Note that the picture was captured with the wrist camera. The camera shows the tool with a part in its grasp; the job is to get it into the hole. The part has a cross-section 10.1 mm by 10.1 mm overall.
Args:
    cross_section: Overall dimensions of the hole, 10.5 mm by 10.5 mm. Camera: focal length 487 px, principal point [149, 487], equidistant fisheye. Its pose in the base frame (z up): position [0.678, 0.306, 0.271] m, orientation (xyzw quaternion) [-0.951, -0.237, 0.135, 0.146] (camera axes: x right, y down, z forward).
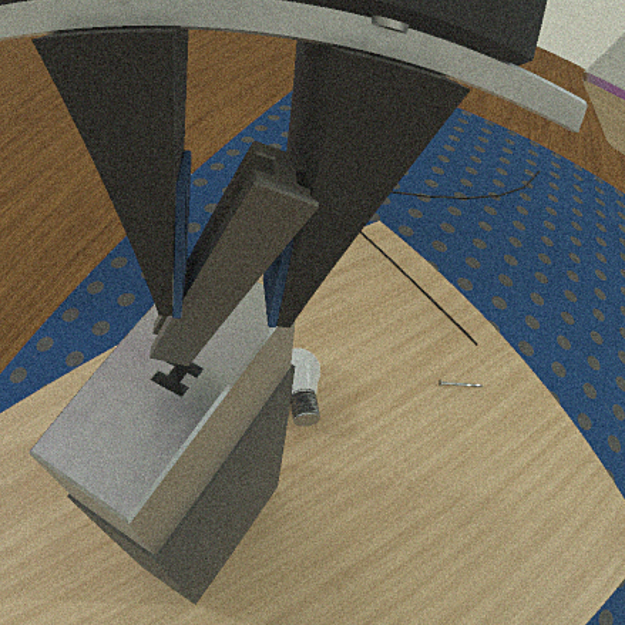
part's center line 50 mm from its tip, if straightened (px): [126, 181]

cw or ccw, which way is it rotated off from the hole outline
ccw

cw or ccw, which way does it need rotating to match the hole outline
cw
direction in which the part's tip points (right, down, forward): [-0.23, 0.15, 0.96]
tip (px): [170, 344]

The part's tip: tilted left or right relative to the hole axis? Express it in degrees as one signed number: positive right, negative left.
-21

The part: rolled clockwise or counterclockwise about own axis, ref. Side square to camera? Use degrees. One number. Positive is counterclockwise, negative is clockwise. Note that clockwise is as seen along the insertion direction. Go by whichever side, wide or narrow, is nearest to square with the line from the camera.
23

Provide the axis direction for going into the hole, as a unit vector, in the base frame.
[0.00, 0.00, -1.00]
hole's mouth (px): [177, 373]
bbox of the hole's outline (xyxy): [152, 352, 201, 396]
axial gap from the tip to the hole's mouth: 10.7 mm

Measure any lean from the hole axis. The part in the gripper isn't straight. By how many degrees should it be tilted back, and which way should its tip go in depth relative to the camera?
16°, tip toward the camera

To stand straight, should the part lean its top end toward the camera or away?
away
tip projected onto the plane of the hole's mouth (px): [176, 368]

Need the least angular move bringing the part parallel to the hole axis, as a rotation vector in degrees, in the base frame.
[2, -26, 0]
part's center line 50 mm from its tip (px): [250, 223]

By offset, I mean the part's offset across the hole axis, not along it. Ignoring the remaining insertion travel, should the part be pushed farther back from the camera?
No.

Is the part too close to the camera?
No.

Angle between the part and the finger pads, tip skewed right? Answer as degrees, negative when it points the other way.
-16

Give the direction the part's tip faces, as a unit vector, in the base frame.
[-0.44, -0.03, -0.90]

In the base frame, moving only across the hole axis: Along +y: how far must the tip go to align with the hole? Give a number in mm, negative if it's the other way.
-1.5
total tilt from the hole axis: 26°
